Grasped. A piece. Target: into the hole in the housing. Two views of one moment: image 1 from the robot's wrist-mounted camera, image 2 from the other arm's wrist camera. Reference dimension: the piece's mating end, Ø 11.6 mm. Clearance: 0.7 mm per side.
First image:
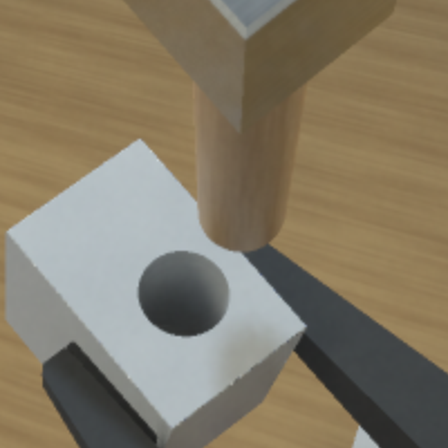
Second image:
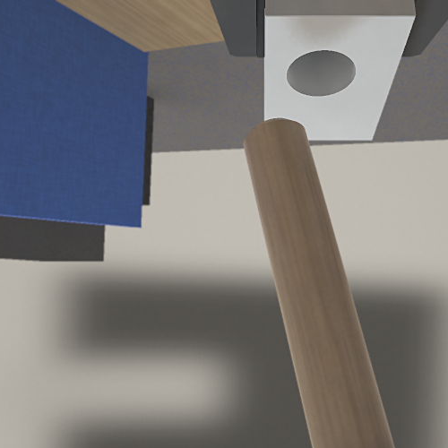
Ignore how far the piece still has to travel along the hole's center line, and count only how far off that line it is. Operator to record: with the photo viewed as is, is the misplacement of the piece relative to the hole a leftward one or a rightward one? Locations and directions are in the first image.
Rightward
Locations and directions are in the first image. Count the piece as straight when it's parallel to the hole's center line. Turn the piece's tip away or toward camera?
toward
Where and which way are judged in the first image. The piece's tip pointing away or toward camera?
away
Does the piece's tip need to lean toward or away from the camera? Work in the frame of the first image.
It needs to lean toward the camera.
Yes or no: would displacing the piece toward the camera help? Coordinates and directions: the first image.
Yes
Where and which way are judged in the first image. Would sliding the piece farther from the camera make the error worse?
Yes
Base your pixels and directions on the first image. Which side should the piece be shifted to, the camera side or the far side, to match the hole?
The camera side, 8 mm.
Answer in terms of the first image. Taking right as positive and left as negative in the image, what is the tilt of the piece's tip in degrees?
6°
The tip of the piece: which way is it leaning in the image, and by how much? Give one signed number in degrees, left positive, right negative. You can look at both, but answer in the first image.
-6°
